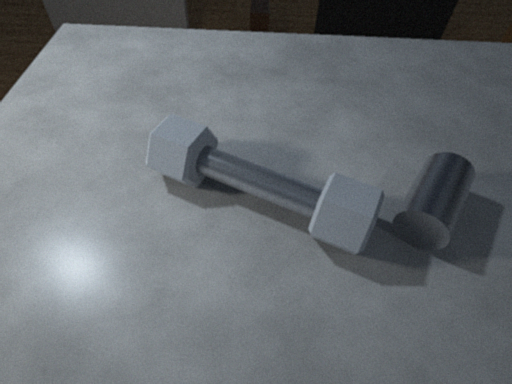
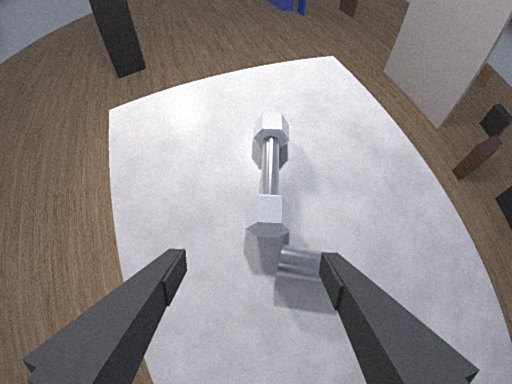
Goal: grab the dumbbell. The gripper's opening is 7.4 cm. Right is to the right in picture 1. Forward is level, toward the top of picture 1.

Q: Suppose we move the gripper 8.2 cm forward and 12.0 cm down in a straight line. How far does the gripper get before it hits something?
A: All the way
